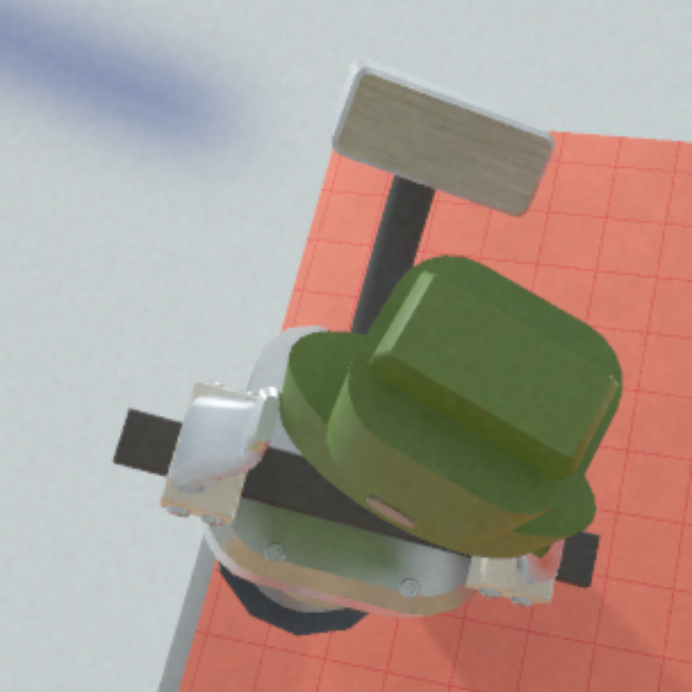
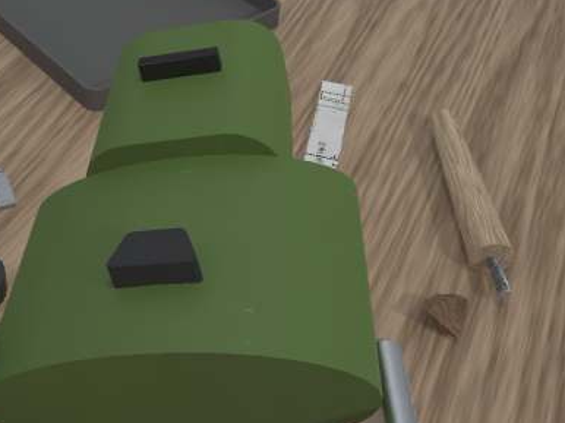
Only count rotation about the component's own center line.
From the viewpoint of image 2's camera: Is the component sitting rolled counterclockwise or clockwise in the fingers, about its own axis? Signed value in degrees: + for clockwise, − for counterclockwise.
-15.5

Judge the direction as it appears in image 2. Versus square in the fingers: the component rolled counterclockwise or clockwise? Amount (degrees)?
counterclockwise, 15.5°
